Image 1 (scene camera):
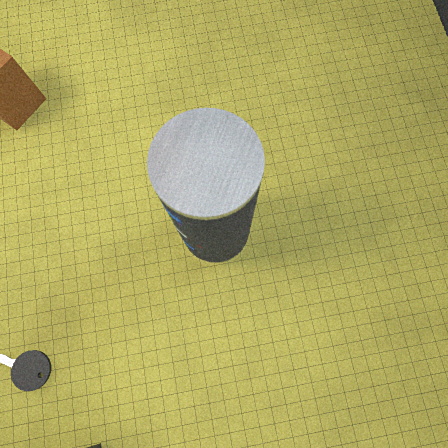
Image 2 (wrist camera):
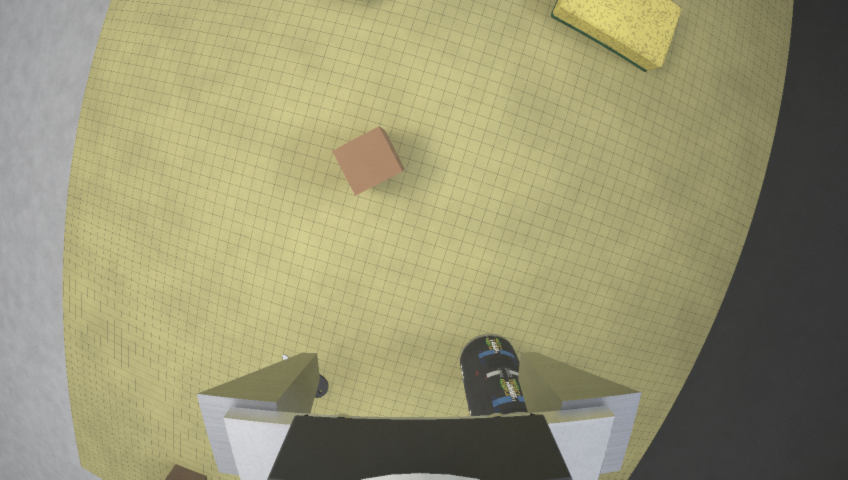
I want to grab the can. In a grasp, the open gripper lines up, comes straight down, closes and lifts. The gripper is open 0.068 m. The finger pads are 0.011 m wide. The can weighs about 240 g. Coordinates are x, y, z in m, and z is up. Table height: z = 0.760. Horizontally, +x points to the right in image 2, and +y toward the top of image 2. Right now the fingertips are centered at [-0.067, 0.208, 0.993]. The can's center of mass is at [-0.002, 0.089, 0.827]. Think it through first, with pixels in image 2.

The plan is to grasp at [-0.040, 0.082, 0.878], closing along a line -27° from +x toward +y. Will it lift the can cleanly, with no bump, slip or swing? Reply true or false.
Open fingertips: [414, 427] and [498, 457]
Their height above the table: 0.118 m
Way in: a finger hits the can at [500, 474].
Answer: false
